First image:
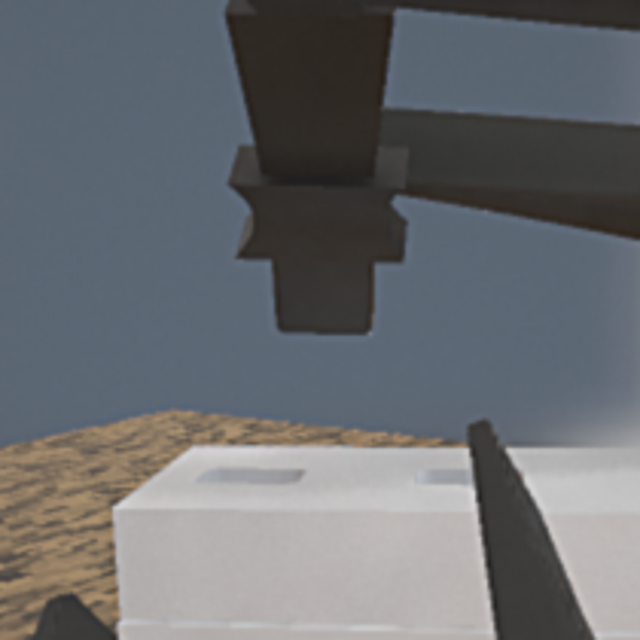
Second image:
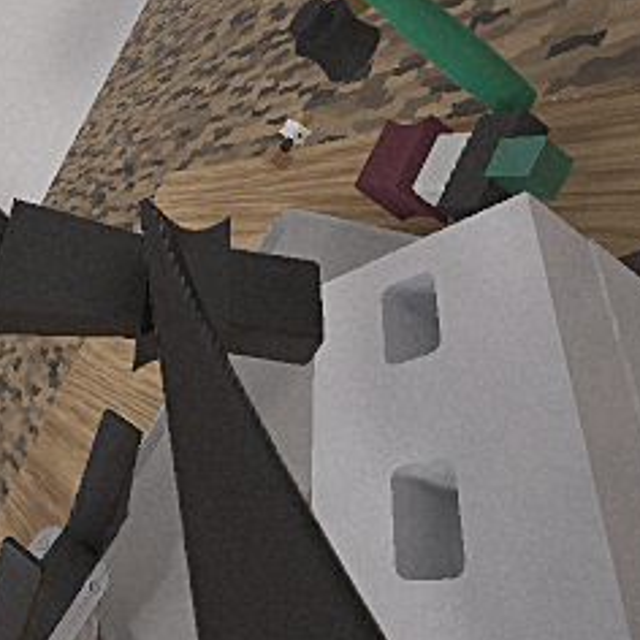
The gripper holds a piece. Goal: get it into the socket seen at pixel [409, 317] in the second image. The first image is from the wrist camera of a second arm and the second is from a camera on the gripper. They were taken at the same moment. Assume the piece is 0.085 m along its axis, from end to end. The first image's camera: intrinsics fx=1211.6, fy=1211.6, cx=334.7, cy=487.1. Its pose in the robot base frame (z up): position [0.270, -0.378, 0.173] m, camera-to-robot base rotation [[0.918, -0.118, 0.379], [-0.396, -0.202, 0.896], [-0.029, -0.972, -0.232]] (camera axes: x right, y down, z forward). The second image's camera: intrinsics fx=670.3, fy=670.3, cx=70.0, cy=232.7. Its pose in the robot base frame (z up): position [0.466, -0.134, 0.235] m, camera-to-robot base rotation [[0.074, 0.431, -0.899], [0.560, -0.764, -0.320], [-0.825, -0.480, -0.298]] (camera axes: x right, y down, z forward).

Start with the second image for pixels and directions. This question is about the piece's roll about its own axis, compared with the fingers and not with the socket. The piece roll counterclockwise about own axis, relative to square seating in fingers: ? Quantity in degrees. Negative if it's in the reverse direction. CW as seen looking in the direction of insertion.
-25.5
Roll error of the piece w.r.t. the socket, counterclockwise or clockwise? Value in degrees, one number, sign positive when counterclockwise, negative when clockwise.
+2.3
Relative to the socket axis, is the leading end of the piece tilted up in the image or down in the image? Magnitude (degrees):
24.1 degrees up
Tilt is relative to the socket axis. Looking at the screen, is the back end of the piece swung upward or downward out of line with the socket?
downward
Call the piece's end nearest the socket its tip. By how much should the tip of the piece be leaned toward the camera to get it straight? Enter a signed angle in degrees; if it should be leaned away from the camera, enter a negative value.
-18.7°
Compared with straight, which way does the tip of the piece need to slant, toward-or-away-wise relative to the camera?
Away from the camera
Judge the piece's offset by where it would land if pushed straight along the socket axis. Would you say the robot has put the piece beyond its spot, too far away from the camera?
No
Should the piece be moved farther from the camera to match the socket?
Yes
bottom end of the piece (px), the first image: (326, 318)
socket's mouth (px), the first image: (251, 475)
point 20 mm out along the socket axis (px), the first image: (246, 376)
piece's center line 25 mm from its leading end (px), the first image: (321, 204)
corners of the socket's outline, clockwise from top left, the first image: (191, 483), (208, 468), (309, 468), (297, 484)
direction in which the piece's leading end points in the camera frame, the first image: [0.03, 0.72, 0.69]
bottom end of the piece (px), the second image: (312, 313)
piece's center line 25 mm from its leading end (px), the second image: (182, 292)
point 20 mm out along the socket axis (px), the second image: (345, 275)
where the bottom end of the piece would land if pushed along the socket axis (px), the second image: (421, 380)
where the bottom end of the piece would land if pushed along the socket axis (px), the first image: (330, 474)
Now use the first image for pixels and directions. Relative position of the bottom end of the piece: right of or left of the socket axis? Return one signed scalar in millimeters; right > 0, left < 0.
+15.8
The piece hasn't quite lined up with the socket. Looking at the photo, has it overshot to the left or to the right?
It has overshot to the right.
